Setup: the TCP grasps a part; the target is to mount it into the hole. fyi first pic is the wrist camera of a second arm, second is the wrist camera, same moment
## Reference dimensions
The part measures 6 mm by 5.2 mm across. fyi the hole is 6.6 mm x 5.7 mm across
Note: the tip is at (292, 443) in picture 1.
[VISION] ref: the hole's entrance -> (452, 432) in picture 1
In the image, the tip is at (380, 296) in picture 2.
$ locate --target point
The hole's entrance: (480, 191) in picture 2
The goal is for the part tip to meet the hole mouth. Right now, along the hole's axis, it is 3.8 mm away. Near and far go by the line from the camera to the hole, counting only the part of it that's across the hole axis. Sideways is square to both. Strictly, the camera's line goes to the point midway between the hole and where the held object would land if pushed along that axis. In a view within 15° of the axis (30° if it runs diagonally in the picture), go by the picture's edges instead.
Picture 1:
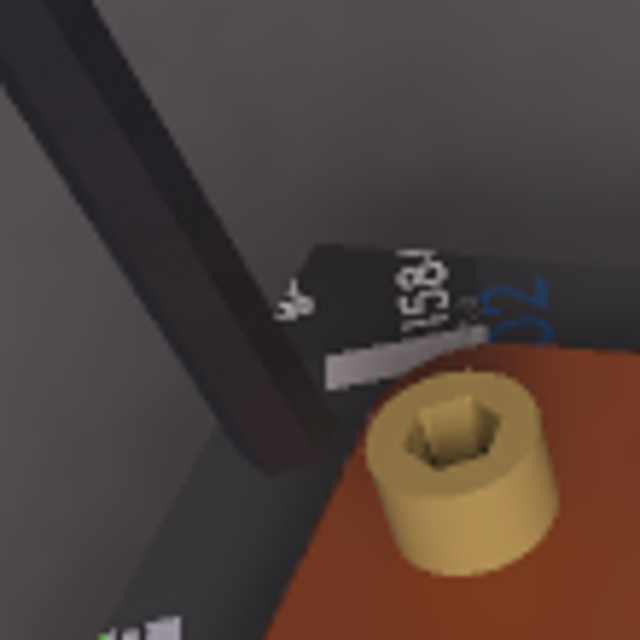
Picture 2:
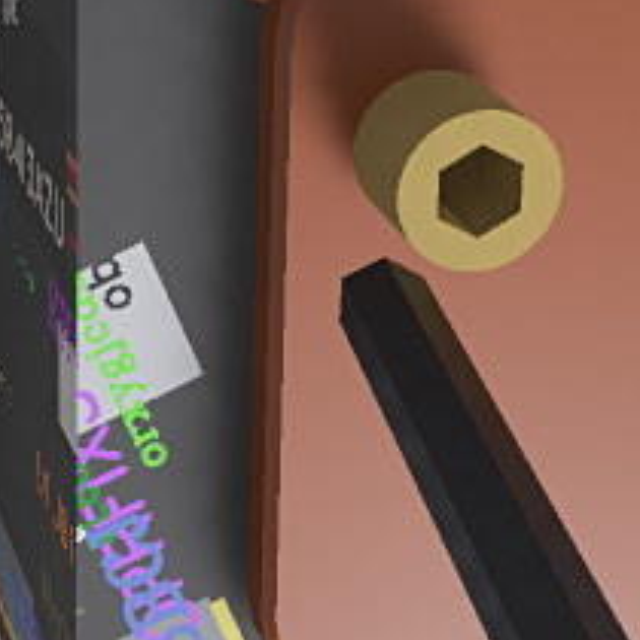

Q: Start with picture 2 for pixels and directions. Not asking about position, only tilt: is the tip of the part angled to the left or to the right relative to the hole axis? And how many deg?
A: Right, 7.0°
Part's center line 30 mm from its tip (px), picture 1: (77, 93)
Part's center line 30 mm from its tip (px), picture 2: (519, 567)
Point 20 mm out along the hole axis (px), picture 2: (623, 322)
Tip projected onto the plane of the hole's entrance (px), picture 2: (359, 272)
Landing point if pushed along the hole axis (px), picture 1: (306, 481)
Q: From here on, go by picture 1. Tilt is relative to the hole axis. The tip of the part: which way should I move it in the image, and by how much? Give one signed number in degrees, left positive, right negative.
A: 7.4°
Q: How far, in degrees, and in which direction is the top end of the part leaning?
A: 7.4° to the left
